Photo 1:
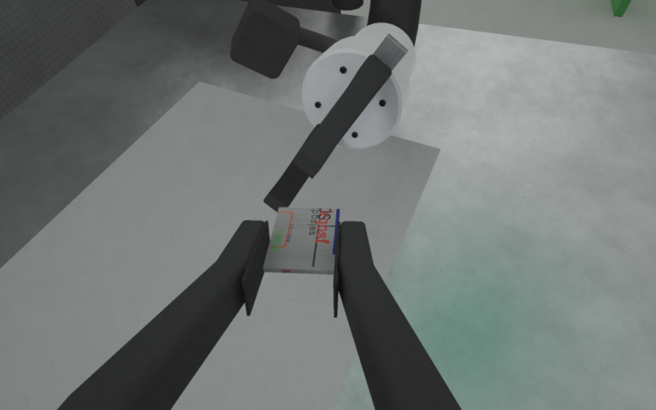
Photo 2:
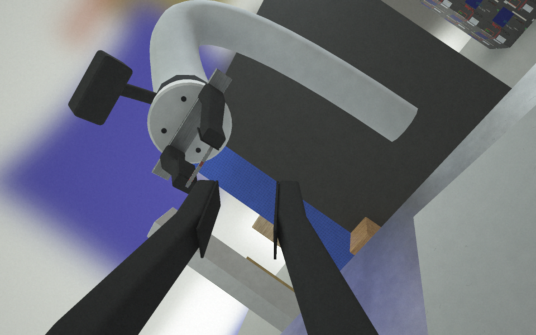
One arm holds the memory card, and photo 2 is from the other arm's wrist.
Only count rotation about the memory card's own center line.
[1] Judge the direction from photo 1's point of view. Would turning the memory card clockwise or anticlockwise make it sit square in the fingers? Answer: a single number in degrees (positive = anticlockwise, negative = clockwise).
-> 0.3
